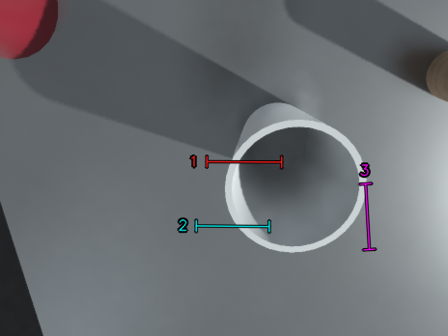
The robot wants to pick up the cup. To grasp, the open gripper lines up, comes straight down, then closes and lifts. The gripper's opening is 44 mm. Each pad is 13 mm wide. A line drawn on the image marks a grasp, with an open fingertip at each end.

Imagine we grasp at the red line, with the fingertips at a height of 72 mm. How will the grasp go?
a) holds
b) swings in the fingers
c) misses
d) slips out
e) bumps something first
a
